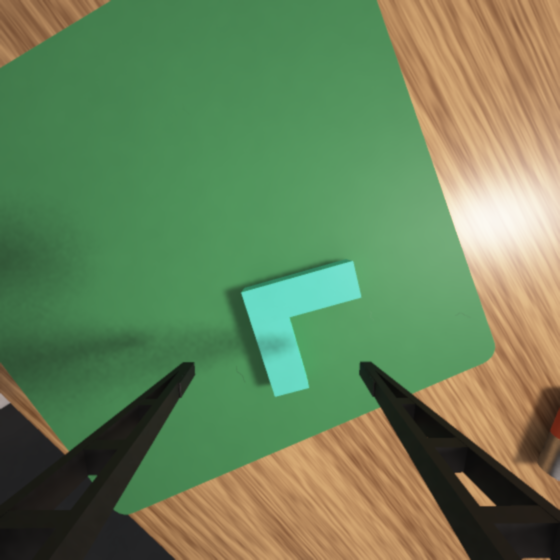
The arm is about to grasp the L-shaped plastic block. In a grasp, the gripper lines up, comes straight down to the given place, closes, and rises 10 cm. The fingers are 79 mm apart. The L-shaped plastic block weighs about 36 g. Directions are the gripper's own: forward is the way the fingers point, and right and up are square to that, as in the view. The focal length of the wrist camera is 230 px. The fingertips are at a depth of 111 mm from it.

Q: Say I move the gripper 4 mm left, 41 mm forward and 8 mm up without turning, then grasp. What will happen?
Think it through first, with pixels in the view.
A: Open fingertips: (210, 321) and (331, 321)
Their height above the table: 10 mm
Way in: clear.
The fingers overlap it by 4 mm from their tips.
Width at the pads: 26 mm
Once gripped, the pads press on it about 15° from head-on.
Weight: about 36 g
Center of mass: (292, 318), 15 mm horizontally from the middle of where it's gripped
The pads can hold that.
Answer: It's held firmly, and lifts cleanly.

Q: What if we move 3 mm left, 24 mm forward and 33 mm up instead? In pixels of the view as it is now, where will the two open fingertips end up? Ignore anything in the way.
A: (201, 289) and (343, 290)
